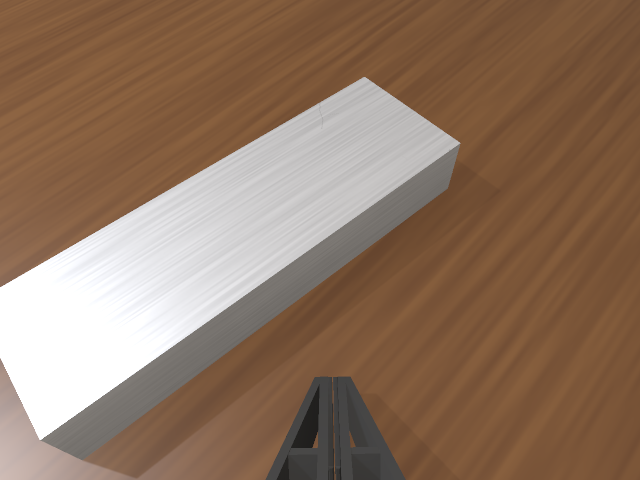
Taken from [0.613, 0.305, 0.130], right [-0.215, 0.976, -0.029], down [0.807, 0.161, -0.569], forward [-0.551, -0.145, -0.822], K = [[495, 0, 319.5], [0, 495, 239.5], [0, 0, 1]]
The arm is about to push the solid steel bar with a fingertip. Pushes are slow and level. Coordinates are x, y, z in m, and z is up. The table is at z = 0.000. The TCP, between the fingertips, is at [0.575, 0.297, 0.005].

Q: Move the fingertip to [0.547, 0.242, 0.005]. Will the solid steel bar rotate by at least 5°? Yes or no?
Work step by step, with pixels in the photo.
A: The push goes from [332, 395] to [173, 264].
In the photo, it goes mostly left.
The center of mass is at [246, 236]. Projected to the push's height, it's at [249, 247].
The push's line passes below the center of mass.
Pushing left, below the center of mass, turns it clockwise.
Answer: Yes

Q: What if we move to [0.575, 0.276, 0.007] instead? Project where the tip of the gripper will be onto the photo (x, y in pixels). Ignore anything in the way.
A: [253, 377]
